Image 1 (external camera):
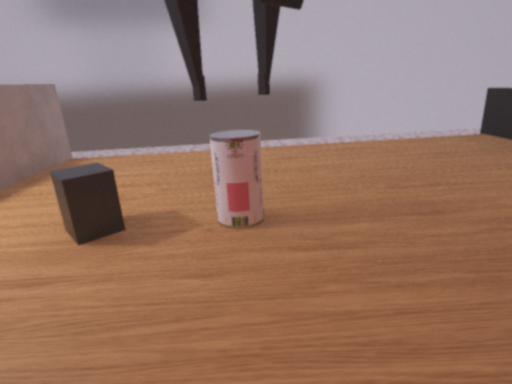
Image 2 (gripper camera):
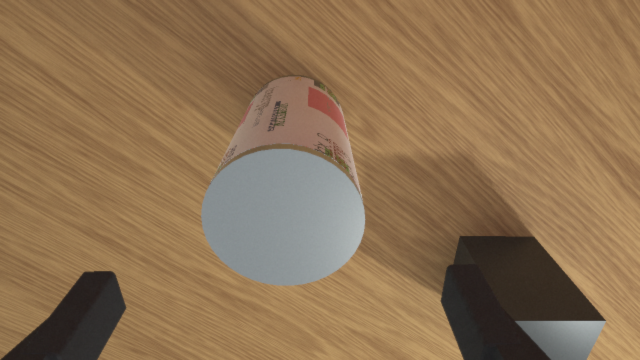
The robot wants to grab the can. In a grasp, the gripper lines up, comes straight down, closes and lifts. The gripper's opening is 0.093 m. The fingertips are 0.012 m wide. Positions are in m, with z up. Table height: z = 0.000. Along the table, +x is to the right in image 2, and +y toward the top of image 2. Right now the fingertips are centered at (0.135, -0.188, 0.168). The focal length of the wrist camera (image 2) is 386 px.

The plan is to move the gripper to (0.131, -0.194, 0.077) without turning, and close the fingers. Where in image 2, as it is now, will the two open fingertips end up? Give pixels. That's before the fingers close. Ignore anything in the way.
(196, 171) and (380, 168)

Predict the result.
It's held firmly, and lifts cleanly.
